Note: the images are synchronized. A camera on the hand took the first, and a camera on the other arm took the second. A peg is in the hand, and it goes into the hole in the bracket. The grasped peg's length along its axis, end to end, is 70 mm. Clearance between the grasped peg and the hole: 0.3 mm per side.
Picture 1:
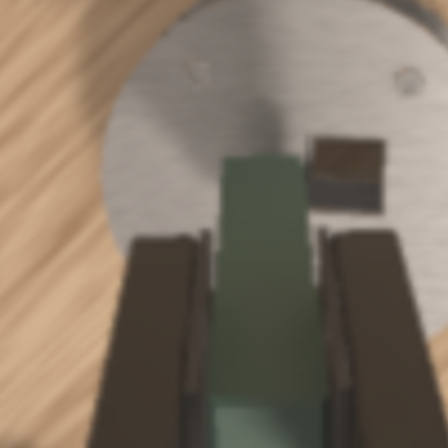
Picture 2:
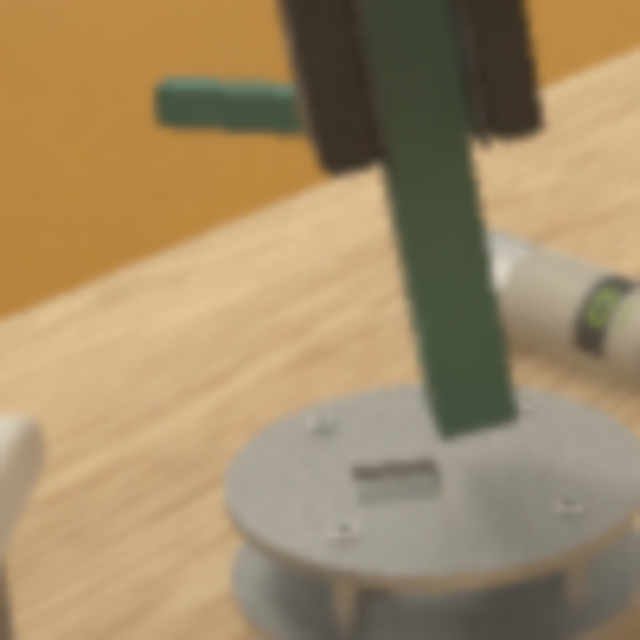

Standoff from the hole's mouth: 9 mm
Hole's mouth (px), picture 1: (343, 176)
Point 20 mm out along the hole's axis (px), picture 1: (333, 225)
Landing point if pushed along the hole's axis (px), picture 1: (270, 169)
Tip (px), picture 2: (473, 418)
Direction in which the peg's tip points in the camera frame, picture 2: [0.11, 0.90, 0.43]
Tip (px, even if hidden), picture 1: (263, 191)
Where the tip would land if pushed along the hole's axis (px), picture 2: (474, 473)
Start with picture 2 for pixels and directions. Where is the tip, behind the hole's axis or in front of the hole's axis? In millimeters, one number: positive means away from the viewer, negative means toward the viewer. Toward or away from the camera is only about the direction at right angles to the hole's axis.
+1
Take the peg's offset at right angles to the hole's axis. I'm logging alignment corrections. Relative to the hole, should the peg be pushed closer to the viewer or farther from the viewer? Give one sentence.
It should be pushed closer to the viewer.
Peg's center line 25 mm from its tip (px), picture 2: (444, 265)
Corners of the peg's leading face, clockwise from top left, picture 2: (432, 412), (499, 396), (514, 424), (445, 441)
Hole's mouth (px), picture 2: (398, 480)
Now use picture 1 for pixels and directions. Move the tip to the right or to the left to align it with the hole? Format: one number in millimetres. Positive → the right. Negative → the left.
+11
